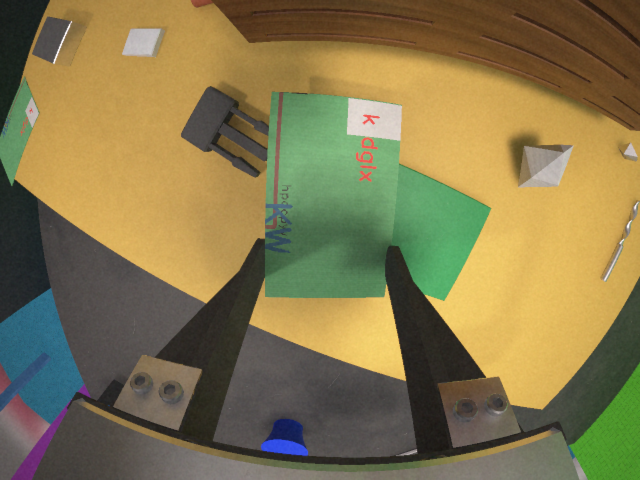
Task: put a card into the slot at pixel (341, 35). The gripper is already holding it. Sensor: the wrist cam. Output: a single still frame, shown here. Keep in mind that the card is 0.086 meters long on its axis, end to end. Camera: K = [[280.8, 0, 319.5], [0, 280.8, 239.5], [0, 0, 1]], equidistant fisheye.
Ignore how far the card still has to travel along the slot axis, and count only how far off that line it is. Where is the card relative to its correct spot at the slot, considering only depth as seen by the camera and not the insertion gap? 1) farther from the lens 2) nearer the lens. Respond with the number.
1
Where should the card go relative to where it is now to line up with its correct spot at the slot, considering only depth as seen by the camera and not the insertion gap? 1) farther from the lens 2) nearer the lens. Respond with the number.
2
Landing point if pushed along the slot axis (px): (341, 47)
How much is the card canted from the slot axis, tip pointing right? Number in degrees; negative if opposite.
0.4
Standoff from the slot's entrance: 21.9 mm
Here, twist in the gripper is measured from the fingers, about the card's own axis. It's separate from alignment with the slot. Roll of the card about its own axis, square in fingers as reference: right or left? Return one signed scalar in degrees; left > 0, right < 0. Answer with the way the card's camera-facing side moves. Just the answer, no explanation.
-8.6
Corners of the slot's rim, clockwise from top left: (265, 34), (416, 42), (414, 44), (267, 36)
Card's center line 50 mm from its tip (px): (331, 217)
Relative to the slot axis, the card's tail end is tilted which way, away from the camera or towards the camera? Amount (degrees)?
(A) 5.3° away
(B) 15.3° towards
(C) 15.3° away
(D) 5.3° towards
D
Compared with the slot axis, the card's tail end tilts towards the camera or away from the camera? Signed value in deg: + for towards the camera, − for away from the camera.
5.3
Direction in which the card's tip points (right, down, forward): [0.06, -0.97, -0.23]
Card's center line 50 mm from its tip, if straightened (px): (332, 215)
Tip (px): (339, 96)
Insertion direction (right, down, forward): [0.04, -0.95, -0.32]
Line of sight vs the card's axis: 73.8°
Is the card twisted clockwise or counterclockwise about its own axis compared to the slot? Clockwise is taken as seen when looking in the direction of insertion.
Clockwise
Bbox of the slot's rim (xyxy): [265, 34, 416, 44]
